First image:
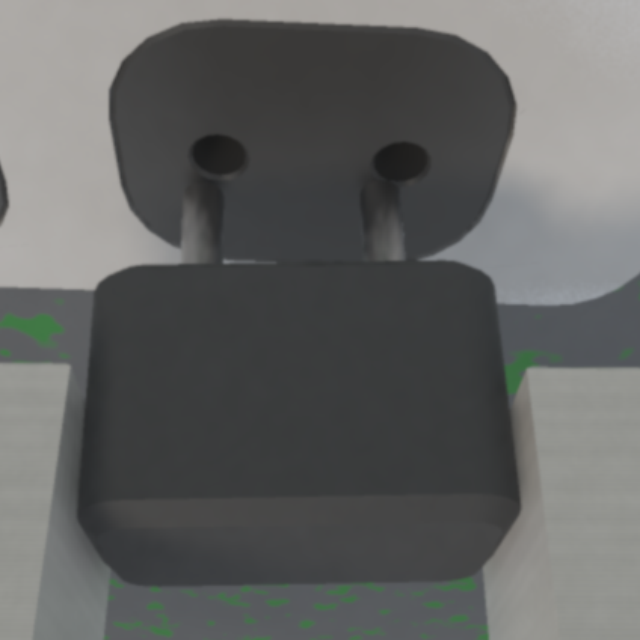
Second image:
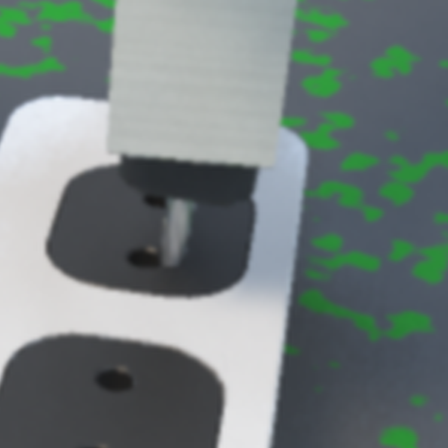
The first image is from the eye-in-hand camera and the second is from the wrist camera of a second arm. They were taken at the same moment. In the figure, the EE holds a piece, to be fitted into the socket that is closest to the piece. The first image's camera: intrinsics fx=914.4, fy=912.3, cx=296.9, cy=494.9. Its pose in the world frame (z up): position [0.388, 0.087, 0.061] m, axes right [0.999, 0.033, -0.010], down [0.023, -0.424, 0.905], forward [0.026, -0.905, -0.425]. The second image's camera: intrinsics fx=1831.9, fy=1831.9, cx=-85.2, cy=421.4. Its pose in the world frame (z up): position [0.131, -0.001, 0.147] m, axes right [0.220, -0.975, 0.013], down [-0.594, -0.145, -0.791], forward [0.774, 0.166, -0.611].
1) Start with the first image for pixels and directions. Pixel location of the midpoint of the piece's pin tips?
[291, 191]
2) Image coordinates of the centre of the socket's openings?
[310, 161]
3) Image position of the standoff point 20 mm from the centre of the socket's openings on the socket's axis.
[309, 319]
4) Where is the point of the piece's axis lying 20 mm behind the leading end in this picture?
[295, 352]
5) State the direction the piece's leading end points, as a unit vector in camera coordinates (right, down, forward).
[-0.02, -0.93, 0.37]
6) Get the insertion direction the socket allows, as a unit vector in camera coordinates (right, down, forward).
[0.01, -0.91, 0.42]
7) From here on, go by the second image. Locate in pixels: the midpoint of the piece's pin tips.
[174, 233]
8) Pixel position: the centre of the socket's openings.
[152, 227]
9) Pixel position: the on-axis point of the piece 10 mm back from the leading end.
[184, 179]
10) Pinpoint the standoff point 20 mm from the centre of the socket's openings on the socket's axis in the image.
[164, 118]
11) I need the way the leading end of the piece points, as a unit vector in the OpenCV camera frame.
[-0.07, 0.80, 0.59]
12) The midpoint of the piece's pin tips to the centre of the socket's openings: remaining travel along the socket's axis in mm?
0.5 mm
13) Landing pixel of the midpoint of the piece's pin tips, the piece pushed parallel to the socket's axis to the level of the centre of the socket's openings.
[174, 235]
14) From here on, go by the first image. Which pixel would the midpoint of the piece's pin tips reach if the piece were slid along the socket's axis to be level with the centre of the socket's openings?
[291, 187]
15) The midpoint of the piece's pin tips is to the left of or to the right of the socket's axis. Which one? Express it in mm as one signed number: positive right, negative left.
-1.9
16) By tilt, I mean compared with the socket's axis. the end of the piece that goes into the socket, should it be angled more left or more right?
right
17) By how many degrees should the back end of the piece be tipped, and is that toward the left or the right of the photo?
1.7°, toward the left.
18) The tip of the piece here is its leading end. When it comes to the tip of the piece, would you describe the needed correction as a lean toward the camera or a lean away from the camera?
Away
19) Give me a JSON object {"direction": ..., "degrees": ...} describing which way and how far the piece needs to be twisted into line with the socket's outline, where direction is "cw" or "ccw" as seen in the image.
{"direction": "cw", "degrees": 2.2}
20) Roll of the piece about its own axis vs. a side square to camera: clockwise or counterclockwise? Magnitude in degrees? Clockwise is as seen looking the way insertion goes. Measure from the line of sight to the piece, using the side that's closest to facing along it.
0.7° clockwise
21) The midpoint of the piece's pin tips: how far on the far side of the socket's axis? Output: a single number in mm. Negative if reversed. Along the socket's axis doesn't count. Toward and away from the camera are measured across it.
3.8
